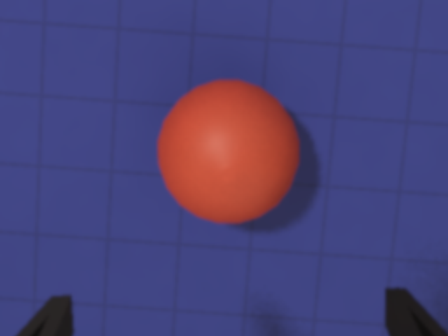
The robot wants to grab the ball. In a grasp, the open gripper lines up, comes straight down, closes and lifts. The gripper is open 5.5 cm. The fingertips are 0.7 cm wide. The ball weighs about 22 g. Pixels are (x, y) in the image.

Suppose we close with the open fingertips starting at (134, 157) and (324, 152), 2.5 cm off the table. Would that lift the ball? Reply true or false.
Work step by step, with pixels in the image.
Way in: clear.
The fingers overlap it by 1.7 cm from their tips.
Width at the pads: 3.9 cm
Once gripped, the pads press on it about 10° from head-on.
Weight: about 22 g
Center of mass: (228, 150), 0.0 cm horizontally from the middle of where it's gripped
The pads can hold that.
Answer: true
